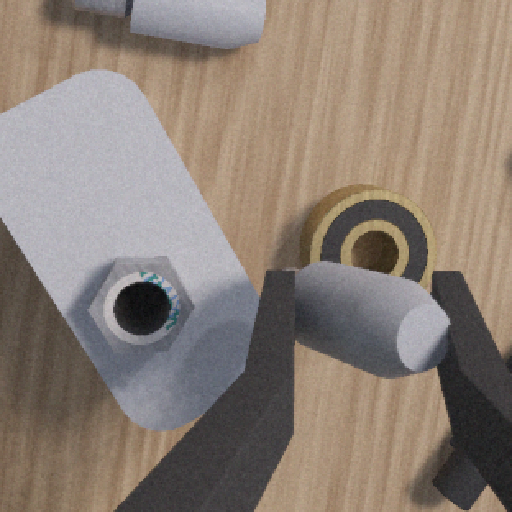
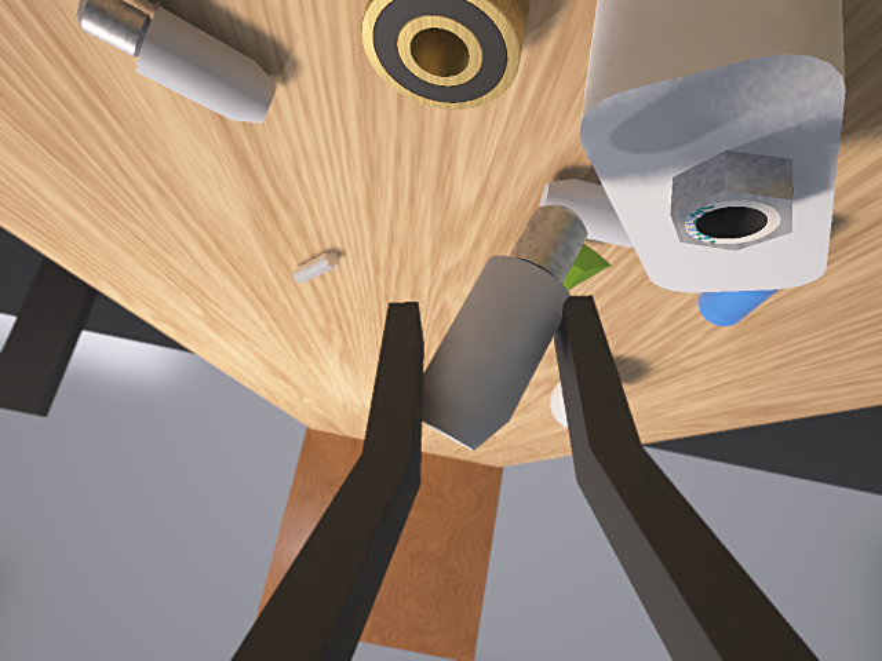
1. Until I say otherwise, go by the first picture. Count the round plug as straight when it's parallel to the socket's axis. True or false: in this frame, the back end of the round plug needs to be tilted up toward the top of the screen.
False

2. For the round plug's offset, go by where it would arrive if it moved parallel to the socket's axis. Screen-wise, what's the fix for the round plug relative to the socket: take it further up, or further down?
Take it further down on the screen.

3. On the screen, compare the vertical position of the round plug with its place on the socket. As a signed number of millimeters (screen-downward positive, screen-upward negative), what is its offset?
-2.0 mm

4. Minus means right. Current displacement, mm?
-27.8 mm

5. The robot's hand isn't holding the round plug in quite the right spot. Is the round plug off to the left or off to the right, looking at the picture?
It's off to the right.

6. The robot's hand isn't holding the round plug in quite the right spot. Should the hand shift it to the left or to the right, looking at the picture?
It should shift it to the left.

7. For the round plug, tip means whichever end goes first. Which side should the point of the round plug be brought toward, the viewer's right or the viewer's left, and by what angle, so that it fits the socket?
The viewer's right, 18.4°

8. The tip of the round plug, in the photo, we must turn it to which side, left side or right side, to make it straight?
right
